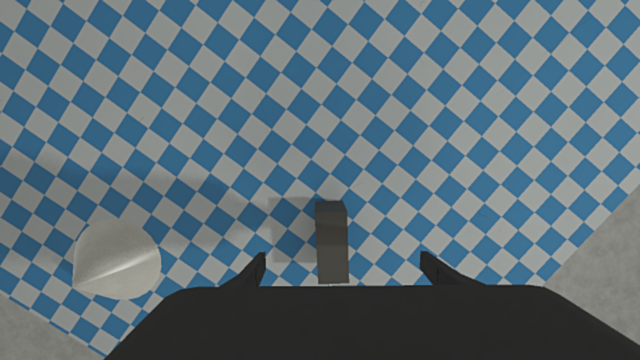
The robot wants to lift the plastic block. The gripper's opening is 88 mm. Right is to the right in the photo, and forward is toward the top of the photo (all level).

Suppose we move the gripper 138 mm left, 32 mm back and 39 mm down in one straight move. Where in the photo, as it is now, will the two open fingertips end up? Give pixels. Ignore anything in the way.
(91, 277) and (210, 276)

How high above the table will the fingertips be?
23 mm

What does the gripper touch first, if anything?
The cone

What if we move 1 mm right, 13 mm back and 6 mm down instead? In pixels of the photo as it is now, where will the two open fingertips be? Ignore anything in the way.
(271, 277) and (417, 276)

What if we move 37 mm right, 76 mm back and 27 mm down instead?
(328, 342) and (450, 341)

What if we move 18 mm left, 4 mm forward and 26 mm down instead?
(247, 237) and (378, 236)

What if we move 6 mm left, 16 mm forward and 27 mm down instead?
(263, 219) and (396, 218)
